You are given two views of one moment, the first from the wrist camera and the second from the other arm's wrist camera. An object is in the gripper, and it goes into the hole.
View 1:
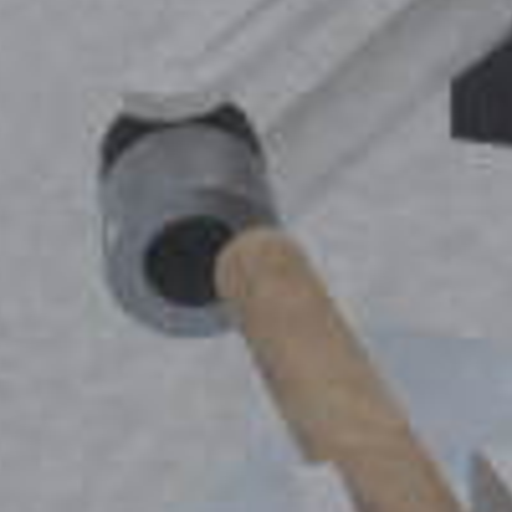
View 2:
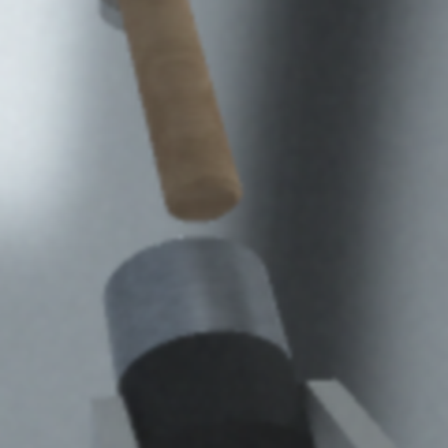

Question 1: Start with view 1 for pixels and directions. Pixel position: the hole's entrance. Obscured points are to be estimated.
(195, 262)

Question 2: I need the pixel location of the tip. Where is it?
(256, 264)

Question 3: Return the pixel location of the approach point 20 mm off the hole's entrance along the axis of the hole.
(211, 368)

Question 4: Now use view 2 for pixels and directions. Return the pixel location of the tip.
(204, 205)

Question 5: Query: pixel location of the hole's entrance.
(184, 289)

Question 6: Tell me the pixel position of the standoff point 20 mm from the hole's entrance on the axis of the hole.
(158, 168)

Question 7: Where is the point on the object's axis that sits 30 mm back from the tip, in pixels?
(157, 16)

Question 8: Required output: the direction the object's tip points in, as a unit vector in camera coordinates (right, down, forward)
[0.08, 0.82, -0.56]

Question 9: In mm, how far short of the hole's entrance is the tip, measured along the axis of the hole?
7.7 mm

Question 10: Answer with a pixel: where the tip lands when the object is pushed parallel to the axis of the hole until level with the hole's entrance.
(217, 254)

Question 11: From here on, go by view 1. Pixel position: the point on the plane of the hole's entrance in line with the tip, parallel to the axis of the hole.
(248, 227)

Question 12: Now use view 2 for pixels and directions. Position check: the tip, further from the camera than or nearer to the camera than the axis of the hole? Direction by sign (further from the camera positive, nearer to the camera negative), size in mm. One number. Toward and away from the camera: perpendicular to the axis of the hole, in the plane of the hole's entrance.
-4.8

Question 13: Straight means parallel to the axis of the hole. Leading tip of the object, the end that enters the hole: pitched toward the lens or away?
Away

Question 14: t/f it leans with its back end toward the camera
true
